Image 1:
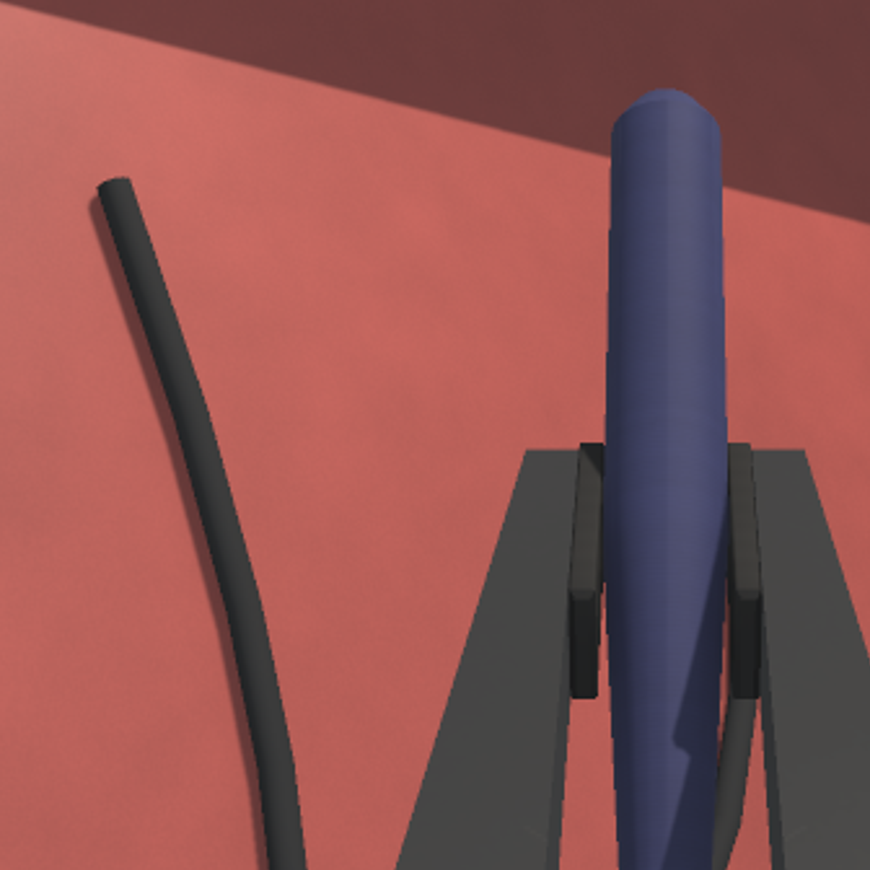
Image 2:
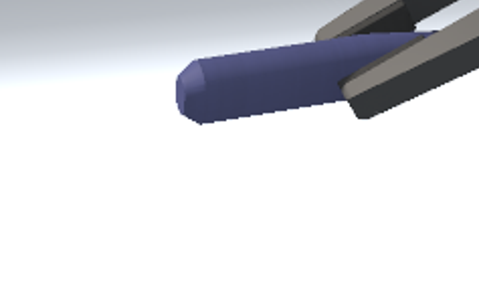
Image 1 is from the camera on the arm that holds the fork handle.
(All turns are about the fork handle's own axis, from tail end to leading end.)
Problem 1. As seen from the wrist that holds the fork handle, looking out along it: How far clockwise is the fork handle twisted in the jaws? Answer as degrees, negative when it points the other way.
1
